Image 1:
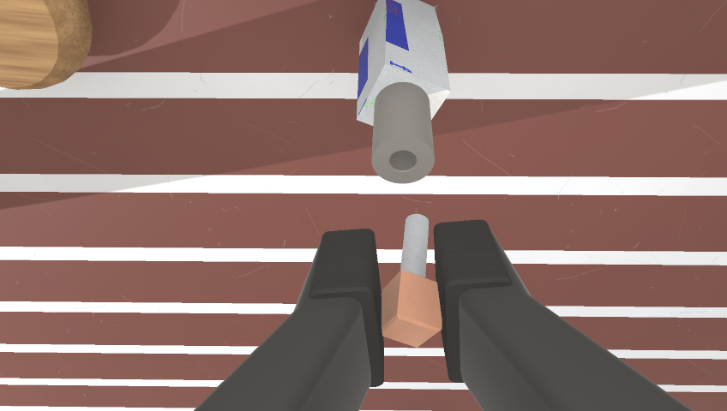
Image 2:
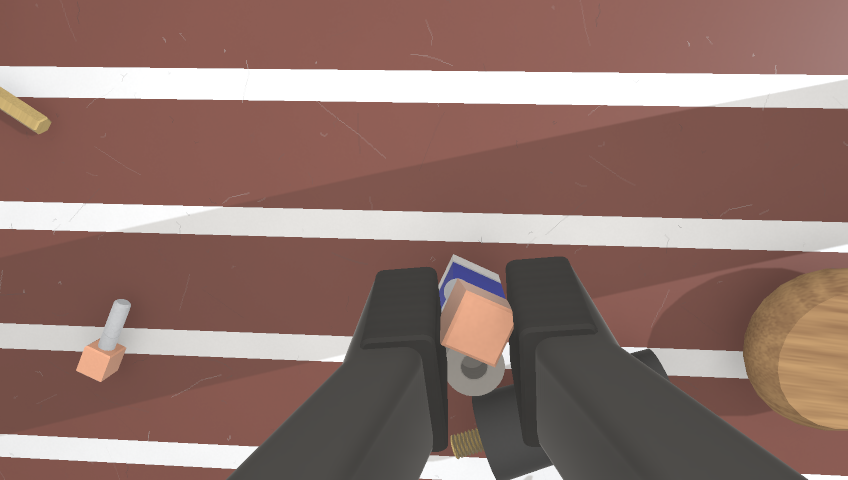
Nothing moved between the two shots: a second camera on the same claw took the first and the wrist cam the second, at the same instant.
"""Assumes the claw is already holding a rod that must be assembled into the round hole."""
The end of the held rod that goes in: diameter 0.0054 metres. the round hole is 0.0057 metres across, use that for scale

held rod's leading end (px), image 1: (417, 219)
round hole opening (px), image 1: (402, 161)
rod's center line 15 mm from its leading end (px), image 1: (412, 272)
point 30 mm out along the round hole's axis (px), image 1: (405, 283)
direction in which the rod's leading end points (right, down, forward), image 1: [0.14, -0.74, 0.66]
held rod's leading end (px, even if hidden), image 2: (456, 290)
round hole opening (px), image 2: (474, 366)
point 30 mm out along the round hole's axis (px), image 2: (487, 434)
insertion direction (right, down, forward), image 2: [0.02, -0.12, 0.99]
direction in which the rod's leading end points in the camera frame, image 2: [-0.07, -0.11, 0.99]
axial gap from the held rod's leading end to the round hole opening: 1.3 mm
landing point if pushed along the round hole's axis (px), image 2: (456, 289)
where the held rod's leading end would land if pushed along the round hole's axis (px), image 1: (417, 215)
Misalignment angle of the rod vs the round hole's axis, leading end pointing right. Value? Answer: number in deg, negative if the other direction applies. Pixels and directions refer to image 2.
-5
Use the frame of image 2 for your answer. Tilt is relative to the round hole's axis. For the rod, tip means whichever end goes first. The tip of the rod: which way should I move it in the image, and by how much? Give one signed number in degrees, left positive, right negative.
-5°
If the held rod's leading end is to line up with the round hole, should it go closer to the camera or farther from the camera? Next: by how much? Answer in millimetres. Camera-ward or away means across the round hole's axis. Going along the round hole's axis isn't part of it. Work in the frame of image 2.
17.4 mm farther
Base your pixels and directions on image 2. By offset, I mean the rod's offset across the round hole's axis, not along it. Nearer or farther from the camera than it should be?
nearer
